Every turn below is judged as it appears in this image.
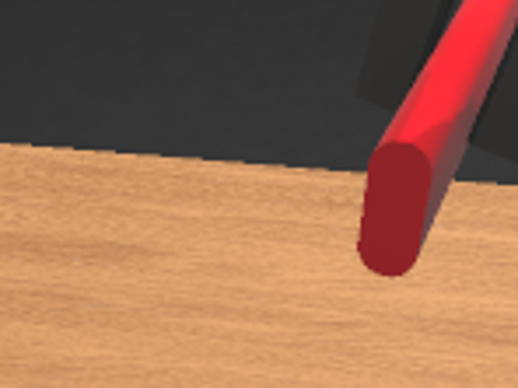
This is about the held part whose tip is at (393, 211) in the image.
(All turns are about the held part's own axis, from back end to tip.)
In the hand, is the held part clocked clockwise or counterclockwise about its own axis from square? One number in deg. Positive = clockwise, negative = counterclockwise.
-11.8
